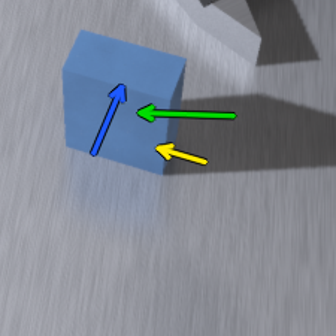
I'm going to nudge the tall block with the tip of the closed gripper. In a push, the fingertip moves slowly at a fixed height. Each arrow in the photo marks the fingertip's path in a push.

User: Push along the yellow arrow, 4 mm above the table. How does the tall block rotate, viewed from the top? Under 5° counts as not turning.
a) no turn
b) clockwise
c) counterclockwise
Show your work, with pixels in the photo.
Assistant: The push goes from (205, 162) to (158, 148).
In the photo, it goes mostly left.
The center of mass is at (122, 104). Projected to the push's height, it's at (121, 137).
The push's line passes through the center of mass.
Pushing left, through the center of mass, slides it with almost no turn.
Answer: a
